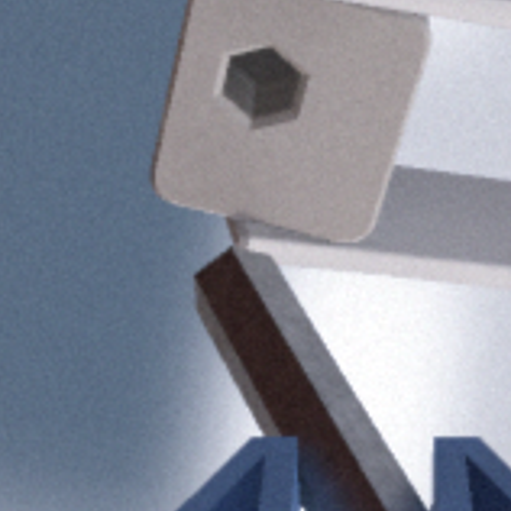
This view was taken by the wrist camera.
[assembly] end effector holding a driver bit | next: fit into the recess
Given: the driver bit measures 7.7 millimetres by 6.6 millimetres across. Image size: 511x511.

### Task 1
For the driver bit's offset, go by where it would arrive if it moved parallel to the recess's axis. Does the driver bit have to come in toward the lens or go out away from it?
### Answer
in

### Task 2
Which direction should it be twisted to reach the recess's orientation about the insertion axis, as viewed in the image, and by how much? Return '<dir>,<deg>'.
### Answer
clockwise,17

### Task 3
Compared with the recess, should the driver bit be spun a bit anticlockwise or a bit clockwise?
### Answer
clockwise

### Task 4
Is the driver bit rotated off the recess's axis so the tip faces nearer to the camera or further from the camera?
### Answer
nearer

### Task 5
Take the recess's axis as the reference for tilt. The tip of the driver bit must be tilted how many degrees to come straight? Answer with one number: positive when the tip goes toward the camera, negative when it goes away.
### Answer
-3°
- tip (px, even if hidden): (231, 280)
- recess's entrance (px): (260, 86)
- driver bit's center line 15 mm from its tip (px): (298, 396)
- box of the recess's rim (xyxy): [221, 50, 299, 121]
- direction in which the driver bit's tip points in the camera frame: [-0.39, -0.59, 0.70]
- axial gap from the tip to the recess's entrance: 30.8 mm
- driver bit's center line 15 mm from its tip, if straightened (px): (217, 388)
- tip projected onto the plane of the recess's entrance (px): (253, 112)
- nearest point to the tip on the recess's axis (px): (239, 250)
